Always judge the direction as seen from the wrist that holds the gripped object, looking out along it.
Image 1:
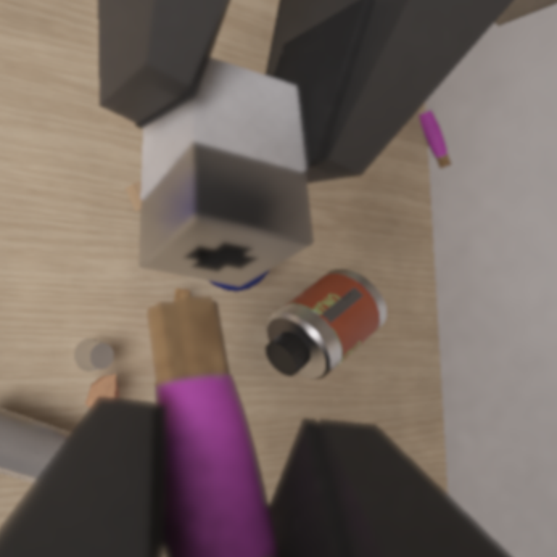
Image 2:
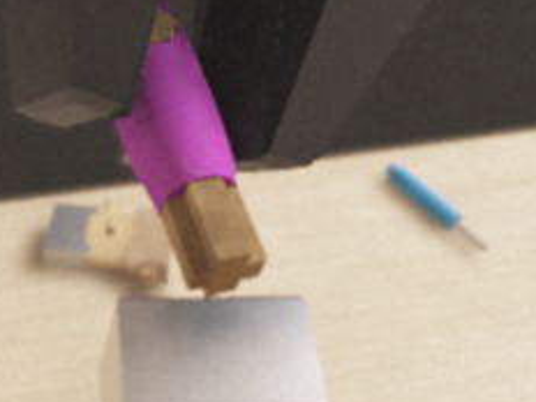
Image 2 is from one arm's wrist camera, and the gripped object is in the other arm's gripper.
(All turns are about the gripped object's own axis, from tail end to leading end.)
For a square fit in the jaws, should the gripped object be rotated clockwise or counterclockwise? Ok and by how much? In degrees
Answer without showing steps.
Counterclockwise, 24.6°
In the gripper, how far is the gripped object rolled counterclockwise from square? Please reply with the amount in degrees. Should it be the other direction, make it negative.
-24.6
